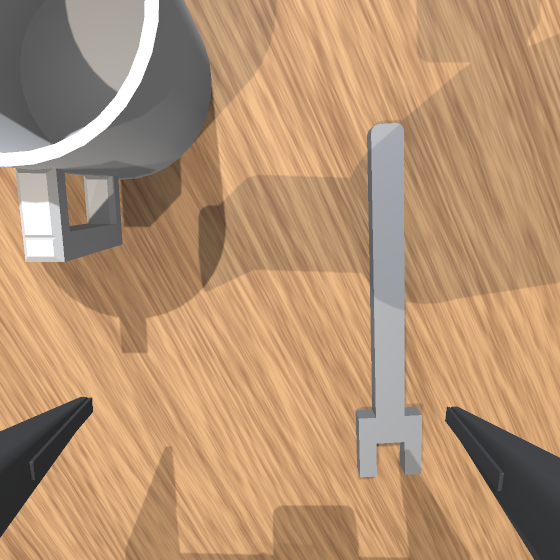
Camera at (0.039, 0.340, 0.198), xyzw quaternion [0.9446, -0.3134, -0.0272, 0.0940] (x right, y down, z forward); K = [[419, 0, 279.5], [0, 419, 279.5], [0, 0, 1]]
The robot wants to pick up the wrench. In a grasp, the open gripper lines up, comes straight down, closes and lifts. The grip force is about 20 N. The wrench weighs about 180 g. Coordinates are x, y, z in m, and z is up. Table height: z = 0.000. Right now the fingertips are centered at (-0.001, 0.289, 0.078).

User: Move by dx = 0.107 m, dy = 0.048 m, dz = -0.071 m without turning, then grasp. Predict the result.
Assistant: The fingers miss it, and close on air.
